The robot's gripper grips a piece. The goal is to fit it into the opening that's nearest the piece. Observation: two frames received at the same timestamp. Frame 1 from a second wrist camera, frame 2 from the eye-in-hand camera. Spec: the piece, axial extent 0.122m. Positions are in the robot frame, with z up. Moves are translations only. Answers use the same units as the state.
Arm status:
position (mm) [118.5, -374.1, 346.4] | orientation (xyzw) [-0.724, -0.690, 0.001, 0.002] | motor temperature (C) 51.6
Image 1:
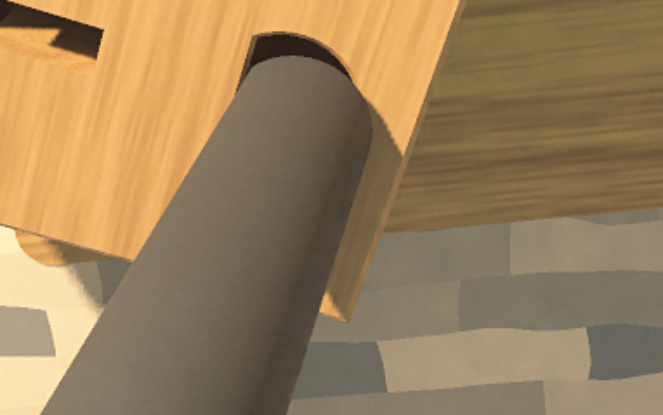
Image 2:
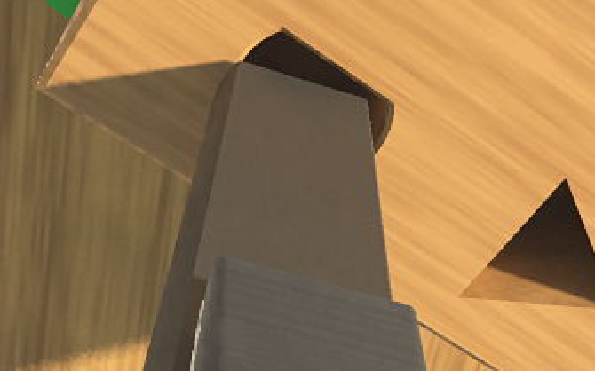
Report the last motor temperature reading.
51.6 C
